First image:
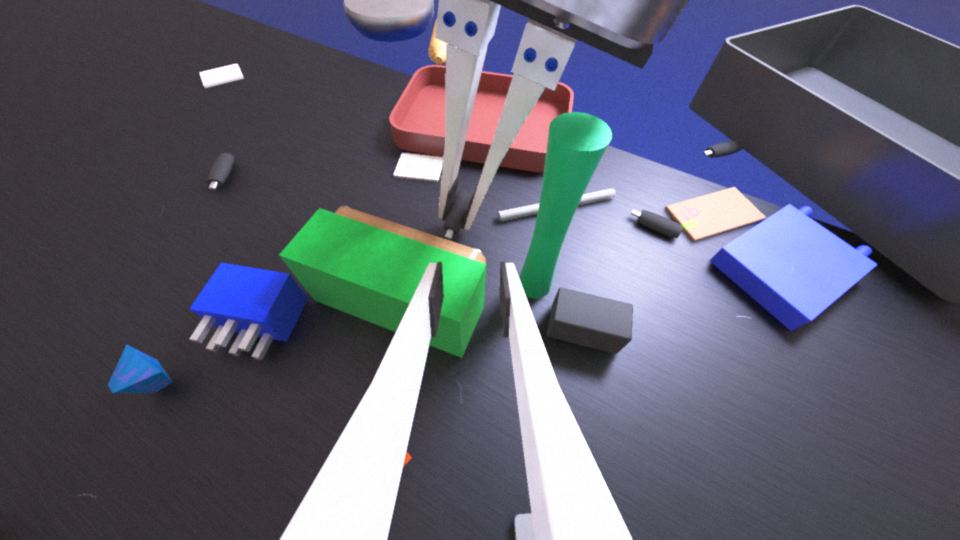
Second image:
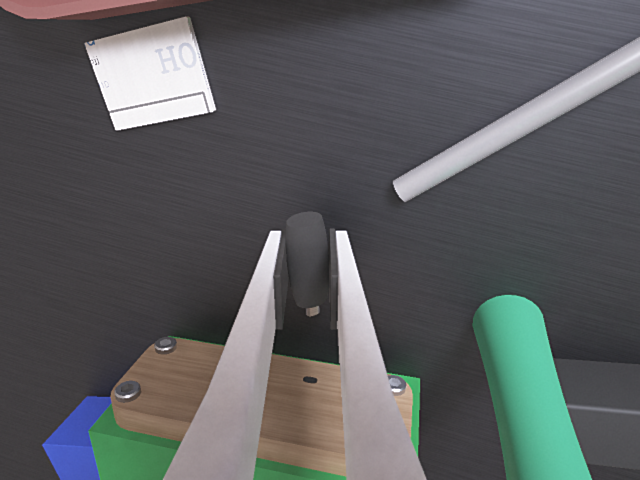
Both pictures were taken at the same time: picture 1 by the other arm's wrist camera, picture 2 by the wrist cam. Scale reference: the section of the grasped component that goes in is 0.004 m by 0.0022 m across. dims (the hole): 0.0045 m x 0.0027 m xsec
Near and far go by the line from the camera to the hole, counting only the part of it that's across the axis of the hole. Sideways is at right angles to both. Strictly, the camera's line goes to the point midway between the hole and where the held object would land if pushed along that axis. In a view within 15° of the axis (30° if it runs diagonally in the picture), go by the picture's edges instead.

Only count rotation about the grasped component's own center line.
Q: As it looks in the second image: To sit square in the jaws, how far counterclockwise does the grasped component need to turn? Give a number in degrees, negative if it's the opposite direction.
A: -23
